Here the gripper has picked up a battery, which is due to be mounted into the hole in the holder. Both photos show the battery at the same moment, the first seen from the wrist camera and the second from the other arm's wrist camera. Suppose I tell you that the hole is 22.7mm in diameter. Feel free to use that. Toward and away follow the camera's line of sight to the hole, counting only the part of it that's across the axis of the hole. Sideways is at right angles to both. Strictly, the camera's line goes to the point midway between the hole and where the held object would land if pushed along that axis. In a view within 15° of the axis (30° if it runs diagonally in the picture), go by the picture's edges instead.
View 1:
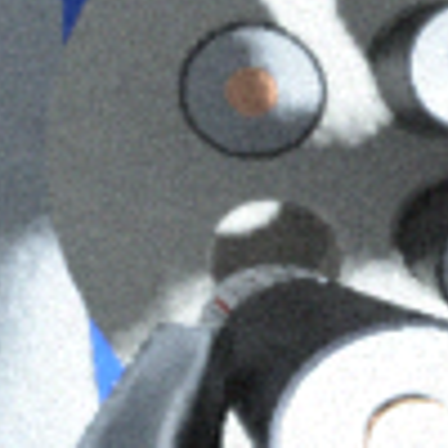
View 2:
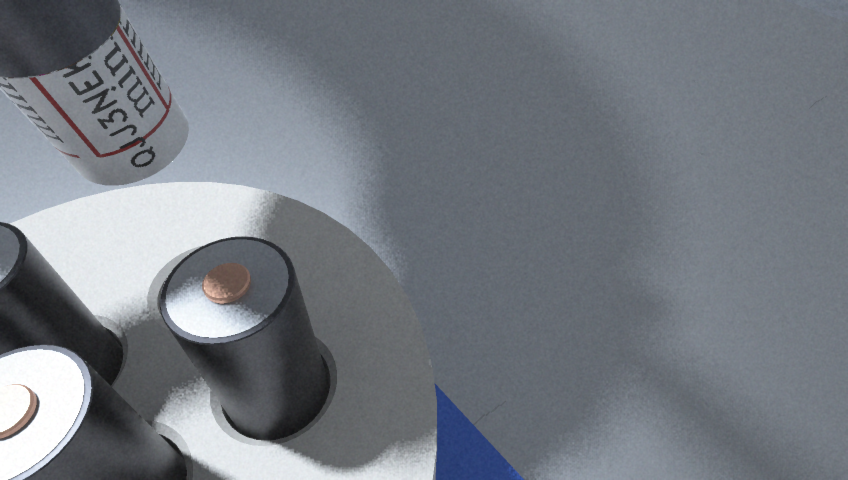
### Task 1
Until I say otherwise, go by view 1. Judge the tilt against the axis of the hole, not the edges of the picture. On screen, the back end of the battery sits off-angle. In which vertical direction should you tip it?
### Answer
Down

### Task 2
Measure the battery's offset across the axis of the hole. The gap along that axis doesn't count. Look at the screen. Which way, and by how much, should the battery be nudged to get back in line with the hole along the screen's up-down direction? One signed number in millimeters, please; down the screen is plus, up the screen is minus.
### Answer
-4 mm

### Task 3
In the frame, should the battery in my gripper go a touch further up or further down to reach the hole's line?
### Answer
up

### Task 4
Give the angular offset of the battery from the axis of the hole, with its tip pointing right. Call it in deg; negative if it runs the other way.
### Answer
-7.0
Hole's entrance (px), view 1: (274, 262)
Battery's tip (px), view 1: (275, 334)
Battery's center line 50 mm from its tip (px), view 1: (354, 396)
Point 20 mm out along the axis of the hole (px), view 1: (276, 282)
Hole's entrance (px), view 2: (204, 285)
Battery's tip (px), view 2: (132, 141)
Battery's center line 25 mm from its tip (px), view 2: (45, 24)
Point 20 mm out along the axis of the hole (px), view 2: (175, 229)
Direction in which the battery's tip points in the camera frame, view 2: [0.05, 0.52, 0.85]
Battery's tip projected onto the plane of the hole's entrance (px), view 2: (201, 272)
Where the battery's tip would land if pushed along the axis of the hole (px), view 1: (271, 284)

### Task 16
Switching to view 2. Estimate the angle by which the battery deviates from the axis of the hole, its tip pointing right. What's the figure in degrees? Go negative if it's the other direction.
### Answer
+7.1

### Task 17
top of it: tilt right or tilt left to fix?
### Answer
right

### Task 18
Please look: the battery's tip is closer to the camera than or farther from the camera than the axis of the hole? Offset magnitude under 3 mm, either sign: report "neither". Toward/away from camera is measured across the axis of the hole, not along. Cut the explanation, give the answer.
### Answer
Farther
